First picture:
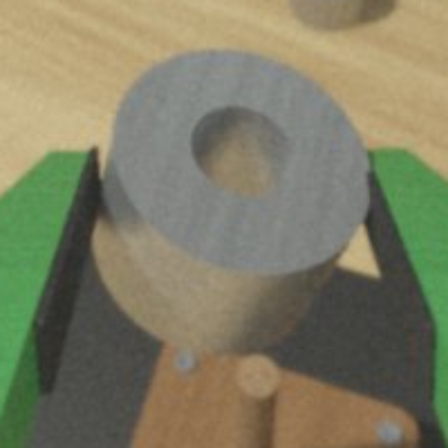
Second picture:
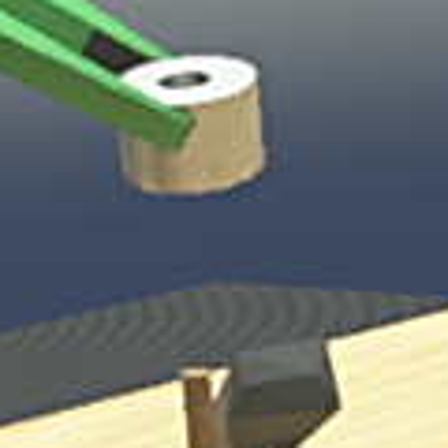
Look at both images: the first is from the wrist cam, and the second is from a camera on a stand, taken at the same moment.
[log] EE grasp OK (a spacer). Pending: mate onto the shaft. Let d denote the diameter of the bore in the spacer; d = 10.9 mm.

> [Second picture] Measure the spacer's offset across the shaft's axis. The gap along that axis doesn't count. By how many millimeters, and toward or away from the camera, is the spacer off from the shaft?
5.6 mm away from the camera.

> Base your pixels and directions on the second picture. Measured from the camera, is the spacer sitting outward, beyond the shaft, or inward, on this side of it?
Outward

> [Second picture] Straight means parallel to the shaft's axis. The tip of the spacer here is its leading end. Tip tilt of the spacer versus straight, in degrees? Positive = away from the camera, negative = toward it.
+14°

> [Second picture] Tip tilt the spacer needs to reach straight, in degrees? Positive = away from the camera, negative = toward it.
-14°

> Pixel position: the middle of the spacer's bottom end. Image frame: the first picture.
x=206, y=238

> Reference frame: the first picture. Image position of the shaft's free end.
x=257, y=375

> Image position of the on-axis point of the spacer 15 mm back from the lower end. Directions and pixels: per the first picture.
x=234, y=167

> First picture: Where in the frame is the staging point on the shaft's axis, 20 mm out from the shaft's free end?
x=259, y=322

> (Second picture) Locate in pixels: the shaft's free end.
x=195, y=372

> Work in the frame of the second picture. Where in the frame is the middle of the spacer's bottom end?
x=193, y=168

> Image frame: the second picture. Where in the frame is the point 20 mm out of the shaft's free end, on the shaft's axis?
x=185, y=272

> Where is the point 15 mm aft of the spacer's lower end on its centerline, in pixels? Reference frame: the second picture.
x=186, y=97

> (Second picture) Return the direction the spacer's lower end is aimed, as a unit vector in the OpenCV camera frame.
[0.15, 0.94, 0.31]

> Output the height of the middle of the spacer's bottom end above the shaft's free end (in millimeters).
39.8 mm

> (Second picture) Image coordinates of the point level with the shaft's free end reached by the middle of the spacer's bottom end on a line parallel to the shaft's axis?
x=212, y=365

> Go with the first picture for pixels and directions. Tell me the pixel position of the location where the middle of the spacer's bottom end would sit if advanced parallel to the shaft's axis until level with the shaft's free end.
x=214, y=361

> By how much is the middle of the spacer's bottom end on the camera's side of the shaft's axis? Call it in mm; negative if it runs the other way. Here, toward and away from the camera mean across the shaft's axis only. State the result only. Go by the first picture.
-1.8
